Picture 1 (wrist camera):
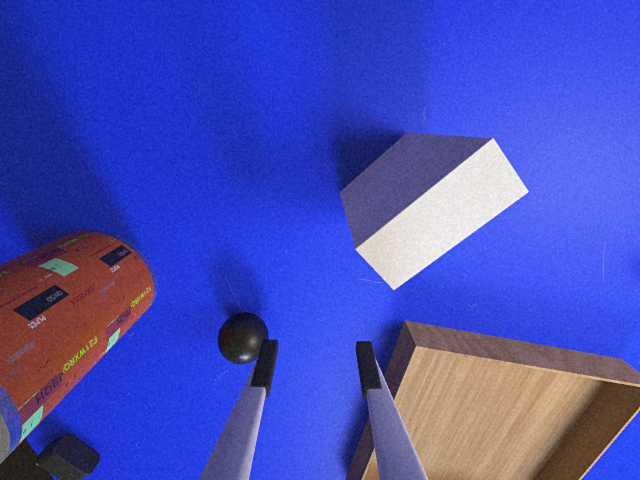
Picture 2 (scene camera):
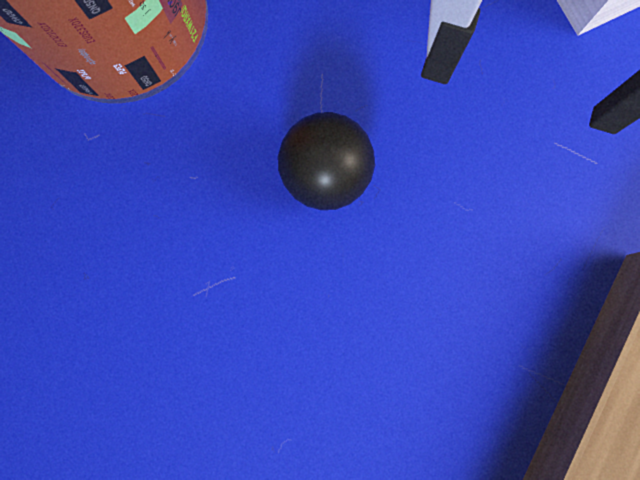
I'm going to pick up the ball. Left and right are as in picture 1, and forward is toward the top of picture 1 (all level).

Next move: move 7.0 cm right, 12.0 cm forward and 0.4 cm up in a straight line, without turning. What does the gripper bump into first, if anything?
The tall plastic block
